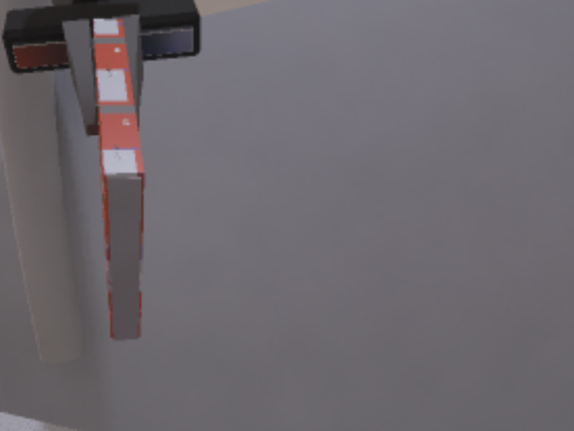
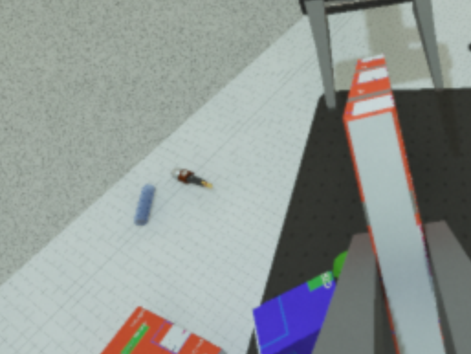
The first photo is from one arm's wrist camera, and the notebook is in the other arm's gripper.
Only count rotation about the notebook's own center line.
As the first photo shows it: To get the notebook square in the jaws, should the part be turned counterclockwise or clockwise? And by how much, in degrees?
6° counterclockwise
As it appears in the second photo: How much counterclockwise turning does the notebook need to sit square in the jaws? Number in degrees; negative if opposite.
-6
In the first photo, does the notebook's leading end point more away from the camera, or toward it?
Toward
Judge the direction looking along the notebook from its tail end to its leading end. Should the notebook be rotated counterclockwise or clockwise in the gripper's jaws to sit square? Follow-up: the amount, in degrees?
6° clockwise
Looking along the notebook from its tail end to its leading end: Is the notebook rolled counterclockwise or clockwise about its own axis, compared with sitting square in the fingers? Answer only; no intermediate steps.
Counterclockwise
